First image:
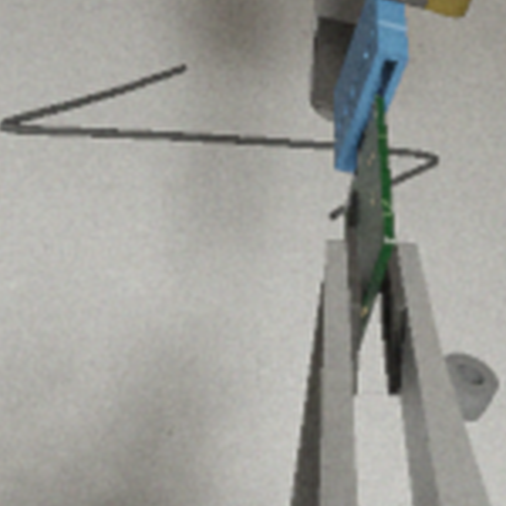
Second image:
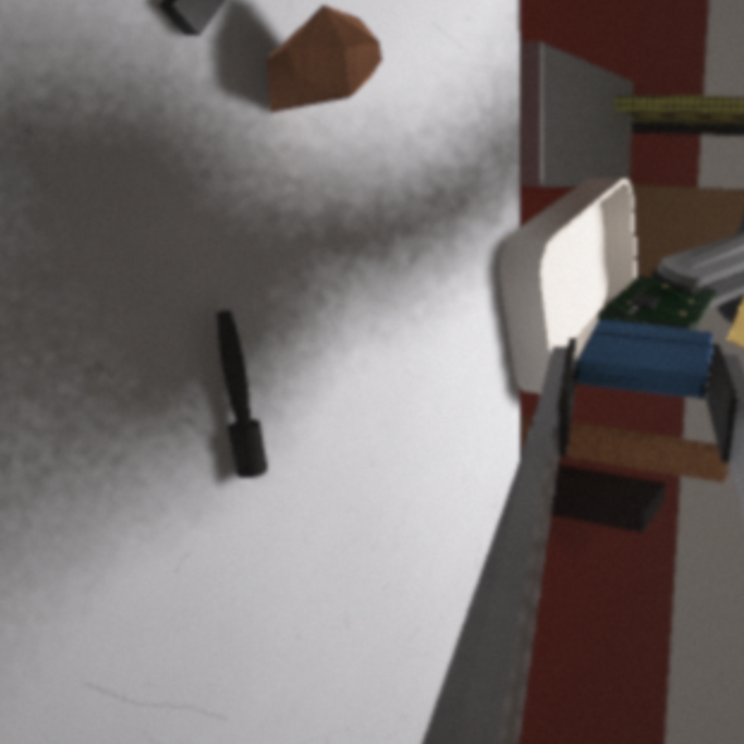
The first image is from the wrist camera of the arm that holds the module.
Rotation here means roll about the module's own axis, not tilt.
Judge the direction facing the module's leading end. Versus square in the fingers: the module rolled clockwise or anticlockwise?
Anticlockwise
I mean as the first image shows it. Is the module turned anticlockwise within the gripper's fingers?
No
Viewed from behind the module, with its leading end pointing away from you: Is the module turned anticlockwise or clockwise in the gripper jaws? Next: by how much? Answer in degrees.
Clockwise, 11 degrees
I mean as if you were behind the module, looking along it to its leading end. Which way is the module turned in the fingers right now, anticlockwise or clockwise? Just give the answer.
Clockwise
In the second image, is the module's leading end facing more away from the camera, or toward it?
Toward
